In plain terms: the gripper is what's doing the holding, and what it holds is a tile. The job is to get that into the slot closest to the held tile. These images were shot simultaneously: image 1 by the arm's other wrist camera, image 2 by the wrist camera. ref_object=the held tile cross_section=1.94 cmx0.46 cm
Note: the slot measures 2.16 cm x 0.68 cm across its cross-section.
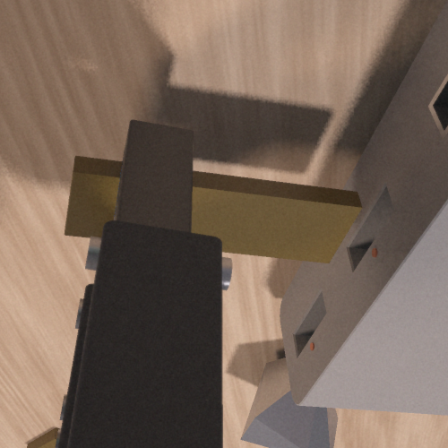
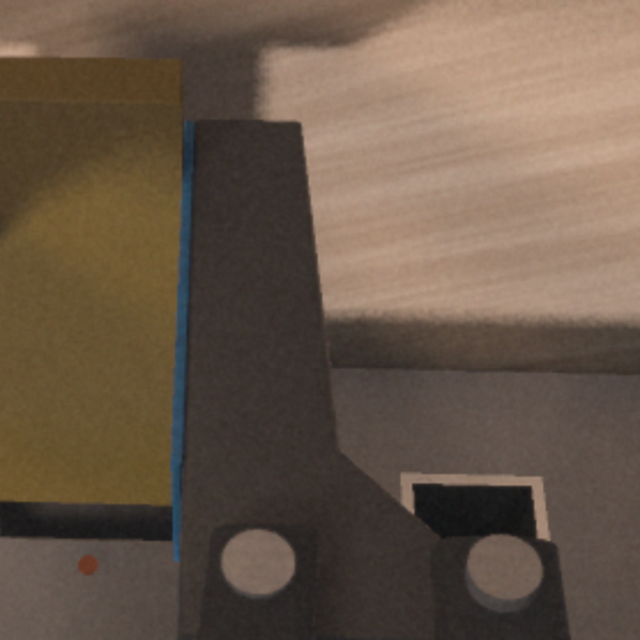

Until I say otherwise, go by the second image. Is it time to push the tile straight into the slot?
Yes. It's lined up and straight, so push it straight in.
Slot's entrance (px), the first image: (368, 229)
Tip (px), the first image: (343, 228)
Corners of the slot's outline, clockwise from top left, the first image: (385, 185), (392, 208), (353, 270), (347, 247)
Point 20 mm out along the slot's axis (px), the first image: (283, 219)
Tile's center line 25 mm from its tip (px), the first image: (234, 216)
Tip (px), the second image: (88, 483)
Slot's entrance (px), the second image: (92, 507)
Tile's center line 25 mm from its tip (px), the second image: (75, 342)
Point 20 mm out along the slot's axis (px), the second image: (83, 402)
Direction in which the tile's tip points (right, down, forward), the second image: [0.01, 0.66, 0.75]
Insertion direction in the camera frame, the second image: [0.01, 0.66, 0.75]
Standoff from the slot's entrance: 6 mm
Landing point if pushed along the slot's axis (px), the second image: (91, 513)
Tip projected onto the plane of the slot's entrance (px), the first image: (369, 231)
